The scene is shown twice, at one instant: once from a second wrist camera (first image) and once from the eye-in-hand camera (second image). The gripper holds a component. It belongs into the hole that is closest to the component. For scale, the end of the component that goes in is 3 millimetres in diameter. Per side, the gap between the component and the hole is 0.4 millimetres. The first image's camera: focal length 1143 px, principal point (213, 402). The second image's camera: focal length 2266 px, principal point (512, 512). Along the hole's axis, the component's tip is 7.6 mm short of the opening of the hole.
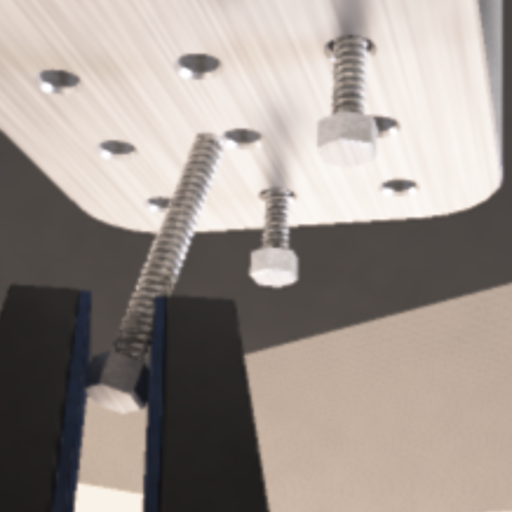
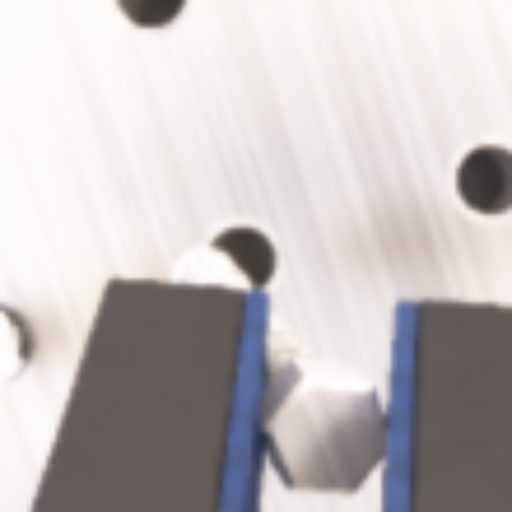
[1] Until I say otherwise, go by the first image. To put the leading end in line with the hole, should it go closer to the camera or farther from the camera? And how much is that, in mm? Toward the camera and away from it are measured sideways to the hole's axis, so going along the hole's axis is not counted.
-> Farther, 0.5 mm

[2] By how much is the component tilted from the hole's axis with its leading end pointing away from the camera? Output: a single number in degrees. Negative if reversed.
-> 12

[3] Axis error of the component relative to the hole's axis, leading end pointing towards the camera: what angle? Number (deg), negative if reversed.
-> -12

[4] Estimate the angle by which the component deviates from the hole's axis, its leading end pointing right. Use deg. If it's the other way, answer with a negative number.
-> 14
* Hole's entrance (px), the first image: (198, 66)
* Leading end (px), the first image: (210, 141)
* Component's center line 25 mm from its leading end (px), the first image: (118, 381)
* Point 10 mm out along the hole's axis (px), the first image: (192, 168)
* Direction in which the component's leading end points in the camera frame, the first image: [0.29, -0.86, 0.42]
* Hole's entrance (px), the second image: (241, 261)
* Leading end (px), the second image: (203, 275)
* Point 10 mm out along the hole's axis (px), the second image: (231, 268)
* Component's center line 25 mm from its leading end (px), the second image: (321, 426)
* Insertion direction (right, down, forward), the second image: [-0.07, -0.14, 0.99]
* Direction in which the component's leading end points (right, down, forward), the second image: [-0.31, -0.33, 0.89]
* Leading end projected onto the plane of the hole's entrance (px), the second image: (212, 269)
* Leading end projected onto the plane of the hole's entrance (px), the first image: (215, 65)

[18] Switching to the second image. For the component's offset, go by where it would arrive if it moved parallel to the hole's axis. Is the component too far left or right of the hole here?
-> left

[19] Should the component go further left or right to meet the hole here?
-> right

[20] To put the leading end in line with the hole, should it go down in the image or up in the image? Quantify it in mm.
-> Up, 0.4 mm

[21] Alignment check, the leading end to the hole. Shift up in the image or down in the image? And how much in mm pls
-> Up, 0.4 mm

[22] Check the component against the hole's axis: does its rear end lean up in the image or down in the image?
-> Down

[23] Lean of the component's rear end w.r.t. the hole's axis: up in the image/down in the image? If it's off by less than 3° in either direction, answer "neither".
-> Down

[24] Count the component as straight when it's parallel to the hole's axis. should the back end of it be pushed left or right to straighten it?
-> left
